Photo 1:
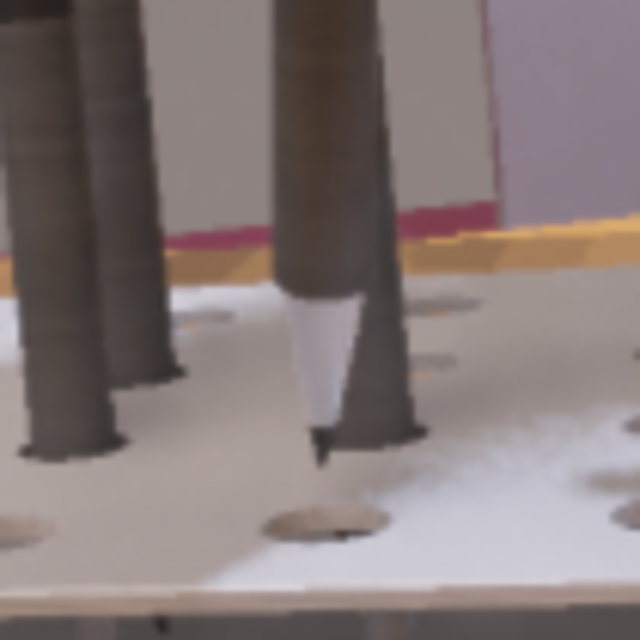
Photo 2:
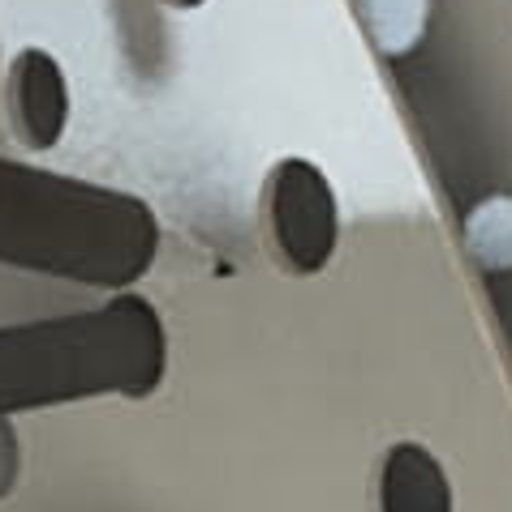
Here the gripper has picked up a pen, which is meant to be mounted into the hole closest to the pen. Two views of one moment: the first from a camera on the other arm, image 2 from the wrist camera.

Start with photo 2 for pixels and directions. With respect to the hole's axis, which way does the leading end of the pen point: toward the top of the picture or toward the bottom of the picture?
down

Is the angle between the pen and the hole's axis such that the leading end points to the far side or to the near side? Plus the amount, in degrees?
16 degrees to the far side

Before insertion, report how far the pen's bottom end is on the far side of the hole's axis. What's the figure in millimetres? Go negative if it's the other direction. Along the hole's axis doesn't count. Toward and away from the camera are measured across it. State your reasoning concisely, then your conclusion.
Photo 2: leading end at (232, 271), hole at (296, 216)
Photo 1: leading end at (321, 465), hole at (326, 524)
Let g be the gap along the axis, d the offset away from photo 2's camera, and s the offset downward in photo 2
s ≈ 3.5 mm
In photo 2 it looks 6.4 mm out along the axis: 0.71 g + 0.7 d - 0.01 s = 6.4
In photo 1 it looks 4.6 mm out along the axis: 0.96 g + 0.24 d + 0.13 s = 4.6
Solving: g = 2.7 mm, d = 6.4 mm
So: 6.4

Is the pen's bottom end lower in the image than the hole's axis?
yes
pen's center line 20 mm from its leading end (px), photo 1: (322, 246)
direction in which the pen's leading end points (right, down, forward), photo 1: [0.03, 0.91, 0.42]
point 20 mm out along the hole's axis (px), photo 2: (125, 248)
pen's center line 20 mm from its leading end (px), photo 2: (101, 236)
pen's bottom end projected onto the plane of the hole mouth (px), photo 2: (253, 267)
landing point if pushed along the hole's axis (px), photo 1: (324, 498)
